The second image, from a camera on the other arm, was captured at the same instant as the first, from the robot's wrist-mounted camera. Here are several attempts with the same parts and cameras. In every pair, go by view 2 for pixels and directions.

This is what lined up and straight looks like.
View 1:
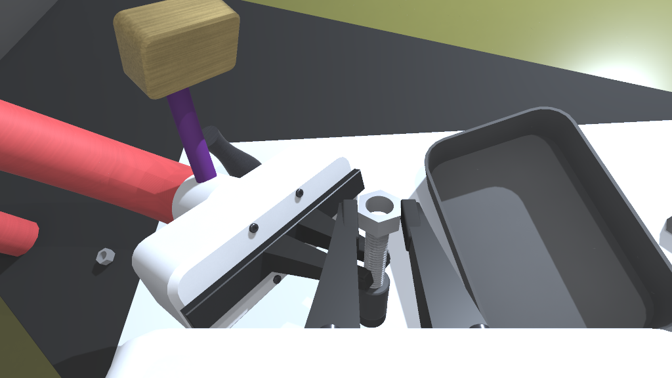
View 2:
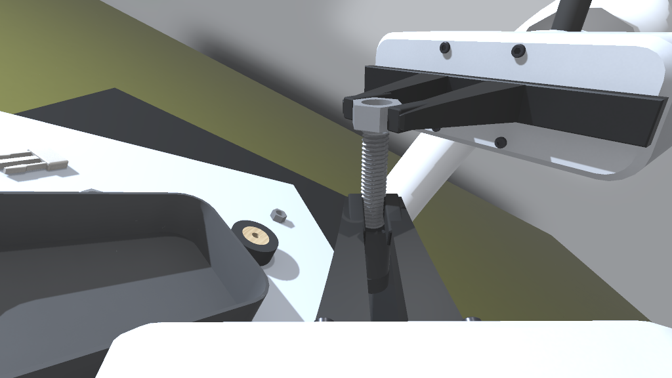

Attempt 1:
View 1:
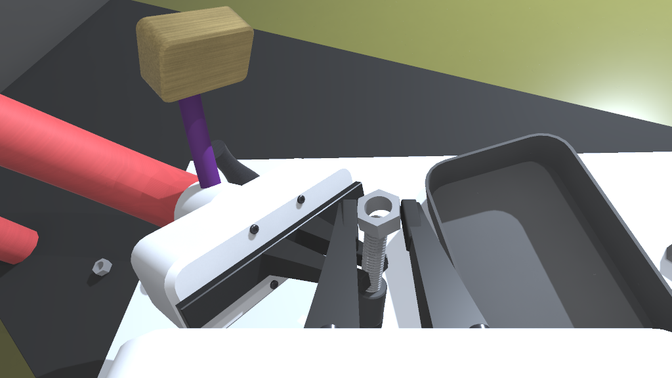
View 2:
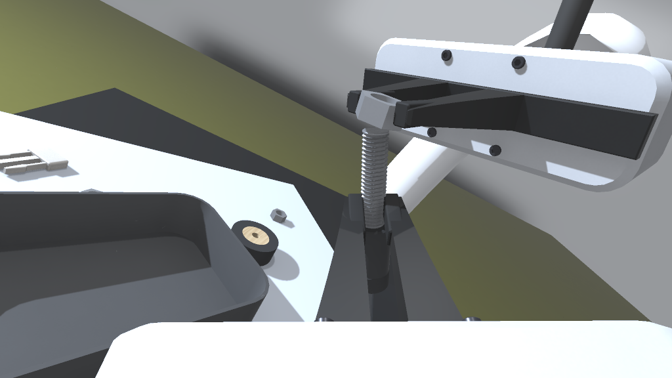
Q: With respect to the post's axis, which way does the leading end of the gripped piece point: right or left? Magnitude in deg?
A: 16 deg left

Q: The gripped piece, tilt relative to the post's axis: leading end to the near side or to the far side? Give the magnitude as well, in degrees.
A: 0 deg

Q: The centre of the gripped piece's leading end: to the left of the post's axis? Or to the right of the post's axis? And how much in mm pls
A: 0 mm
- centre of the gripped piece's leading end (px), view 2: [377, 121]
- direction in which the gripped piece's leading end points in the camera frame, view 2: [-0.27, 0.86, 0.43]

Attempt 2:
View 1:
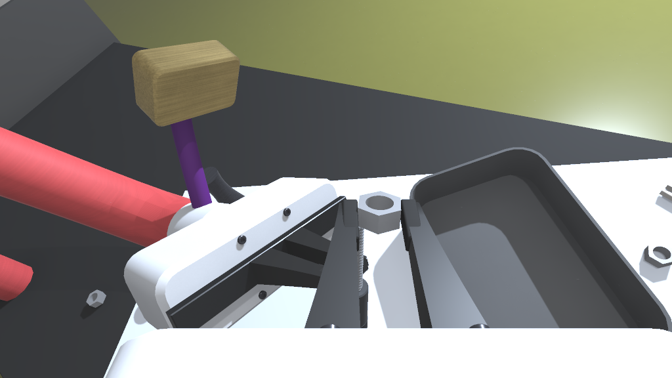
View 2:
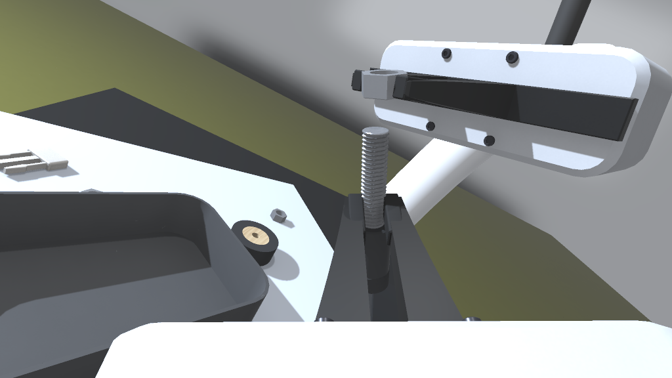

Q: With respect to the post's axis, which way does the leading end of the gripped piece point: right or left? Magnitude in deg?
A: 1 deg right

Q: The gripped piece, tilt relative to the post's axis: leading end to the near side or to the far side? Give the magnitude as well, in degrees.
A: 1 deg to the far side

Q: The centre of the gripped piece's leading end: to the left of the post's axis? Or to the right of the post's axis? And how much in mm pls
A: 2 mm right
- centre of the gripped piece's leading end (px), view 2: [383, 95]
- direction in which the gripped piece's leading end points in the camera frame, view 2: [0.02, 0.90, 0.43]
